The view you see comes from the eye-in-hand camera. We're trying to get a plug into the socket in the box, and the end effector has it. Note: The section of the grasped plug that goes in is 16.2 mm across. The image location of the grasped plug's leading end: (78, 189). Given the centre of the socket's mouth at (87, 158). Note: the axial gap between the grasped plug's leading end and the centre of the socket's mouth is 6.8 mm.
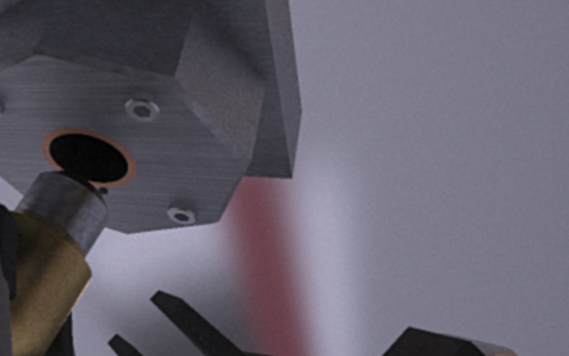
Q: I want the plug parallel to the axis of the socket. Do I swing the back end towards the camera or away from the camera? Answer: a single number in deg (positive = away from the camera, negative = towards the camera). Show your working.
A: If it were straight, the plug would be seen about 60° from end-on
It's seen about 67° from end-on
Its back end leans 67 - 60 = 7° away from the camera, so its tip points towards the camera
So: -7
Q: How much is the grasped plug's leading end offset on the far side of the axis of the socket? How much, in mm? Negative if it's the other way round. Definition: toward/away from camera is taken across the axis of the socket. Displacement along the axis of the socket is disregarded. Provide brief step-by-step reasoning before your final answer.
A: Tip at (78, 189), socket at (87, 158)
Gap along the axis ≈ 6.8 mm
Pushed straight in, it lands at (88, 161)
Its miss has a component of 2.5 px away from the camera
Scale that way ≈ 2.66 px/mm
Offset = 2.5 / 2.66 = 0.9 mm
So: 0.9
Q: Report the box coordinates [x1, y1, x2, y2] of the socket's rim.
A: [48, 133, 128, 182]
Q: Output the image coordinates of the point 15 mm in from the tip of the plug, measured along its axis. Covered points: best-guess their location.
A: (38, 249)
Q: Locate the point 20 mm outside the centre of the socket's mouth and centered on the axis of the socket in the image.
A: (57, 244)
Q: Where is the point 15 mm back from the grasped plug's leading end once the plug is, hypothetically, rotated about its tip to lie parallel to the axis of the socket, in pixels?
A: (55, 255)
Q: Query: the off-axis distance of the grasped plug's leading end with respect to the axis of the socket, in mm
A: 1.0
